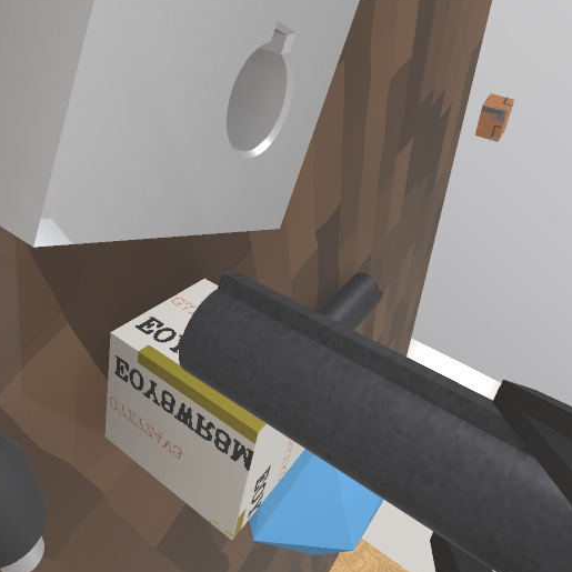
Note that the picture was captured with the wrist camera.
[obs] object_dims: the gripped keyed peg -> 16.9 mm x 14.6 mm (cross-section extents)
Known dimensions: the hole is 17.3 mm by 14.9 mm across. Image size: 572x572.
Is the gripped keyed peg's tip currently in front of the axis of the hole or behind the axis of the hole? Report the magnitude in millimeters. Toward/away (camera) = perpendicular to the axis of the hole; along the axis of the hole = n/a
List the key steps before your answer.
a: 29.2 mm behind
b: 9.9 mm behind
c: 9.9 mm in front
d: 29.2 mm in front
Leading end at (210, 328), hole at (262, 102)
Gap along the axis ≈ 2.7 mm
Pushed straight in, it lands at (196, 320)
Its miss has a component of 32.9 px away from the viewer
Scale that way ≈ 3.32 px/mm
Offset = 32.9 / 3.32 = 9.9 mm
Answer: b
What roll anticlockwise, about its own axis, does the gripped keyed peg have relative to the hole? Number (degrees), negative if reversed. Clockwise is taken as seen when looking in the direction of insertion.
-1
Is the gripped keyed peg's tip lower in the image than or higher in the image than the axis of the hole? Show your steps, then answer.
Leading end at (210, 328), hole at (262, 102)
Gap along the axis ≈ 2.7 mm
Pushed straight in, it lands at (196, 320)
Its miss has a component of 225.1 px toward the bottom of the picture
Scale that way ≈ 6.71 px/mm
Offset = 225.1 / 6.71 = 33.5 mm
Answer: Lower
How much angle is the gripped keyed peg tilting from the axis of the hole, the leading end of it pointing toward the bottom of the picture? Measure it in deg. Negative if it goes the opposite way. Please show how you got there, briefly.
Leading end at (210, 328)
30 mm back along its center line: (391, 434)
If it were straight, that would be at (390, 436)
The difference has a component of 3.2 px toward the top of the picture
At about 7.76 px/mm, that's 3.2 / 7.76 = 0.4 mm
Its rear end leans asin(0.4 / 30) = 1° that way, so its leading end points toward the bottom of the picture
Answer: 1
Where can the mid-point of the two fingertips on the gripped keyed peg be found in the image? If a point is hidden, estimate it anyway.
(480, 467)
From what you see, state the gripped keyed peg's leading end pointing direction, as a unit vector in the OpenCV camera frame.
[-0.81, -0.36, 0.46]
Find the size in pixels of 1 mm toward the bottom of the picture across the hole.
7.1
